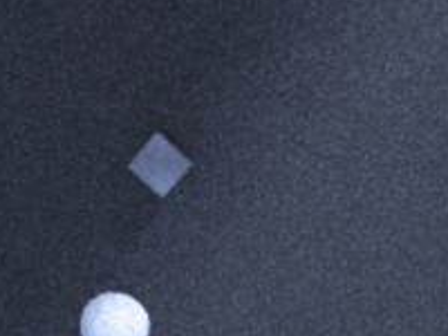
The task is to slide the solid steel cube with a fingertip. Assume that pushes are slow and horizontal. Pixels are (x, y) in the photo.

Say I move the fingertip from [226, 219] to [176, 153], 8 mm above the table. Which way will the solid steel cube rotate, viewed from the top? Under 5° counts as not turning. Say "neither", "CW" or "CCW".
CCW
